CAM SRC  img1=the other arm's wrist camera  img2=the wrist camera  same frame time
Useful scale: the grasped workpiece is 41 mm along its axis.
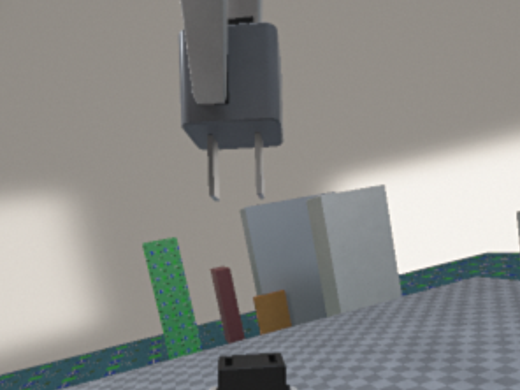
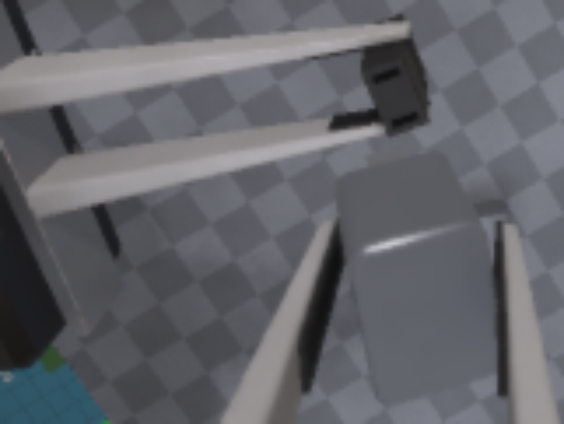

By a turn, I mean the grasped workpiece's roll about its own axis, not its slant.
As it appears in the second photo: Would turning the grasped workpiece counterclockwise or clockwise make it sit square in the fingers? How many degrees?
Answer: 9° clockwise
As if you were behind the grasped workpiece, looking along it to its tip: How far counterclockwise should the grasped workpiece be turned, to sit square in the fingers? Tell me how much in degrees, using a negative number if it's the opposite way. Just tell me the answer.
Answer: -9
